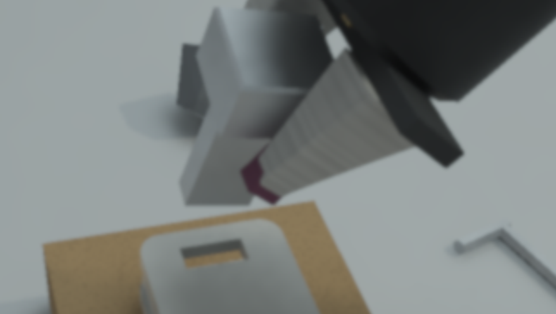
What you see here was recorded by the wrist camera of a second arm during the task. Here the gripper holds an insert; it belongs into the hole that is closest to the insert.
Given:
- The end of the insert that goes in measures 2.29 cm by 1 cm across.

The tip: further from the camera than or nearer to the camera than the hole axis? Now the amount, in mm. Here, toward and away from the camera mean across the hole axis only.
6 mm nearer
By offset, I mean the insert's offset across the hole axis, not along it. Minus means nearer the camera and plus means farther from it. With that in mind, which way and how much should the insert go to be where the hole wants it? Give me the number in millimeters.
+6 mm
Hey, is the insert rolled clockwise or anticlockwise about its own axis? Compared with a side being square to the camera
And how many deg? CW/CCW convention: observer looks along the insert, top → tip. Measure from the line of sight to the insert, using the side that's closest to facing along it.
32° anticlockwise
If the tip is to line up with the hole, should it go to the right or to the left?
Right
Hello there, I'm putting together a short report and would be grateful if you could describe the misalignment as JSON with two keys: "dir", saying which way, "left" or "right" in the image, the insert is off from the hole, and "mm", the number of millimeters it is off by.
{"dir": "left", "mm": 2}
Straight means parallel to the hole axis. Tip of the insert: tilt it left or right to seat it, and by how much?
Right by 14°
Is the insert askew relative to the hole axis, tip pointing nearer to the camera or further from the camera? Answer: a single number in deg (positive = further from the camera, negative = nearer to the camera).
+4
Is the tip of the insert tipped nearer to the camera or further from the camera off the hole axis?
Further
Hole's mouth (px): (214,253)
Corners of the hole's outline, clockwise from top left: (179,248), (240,238), (249,259), (186,269)
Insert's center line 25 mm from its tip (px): (238,142)
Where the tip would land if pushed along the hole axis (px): (206,264)
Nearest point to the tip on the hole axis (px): (222,184)
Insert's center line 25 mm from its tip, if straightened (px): (219,134)
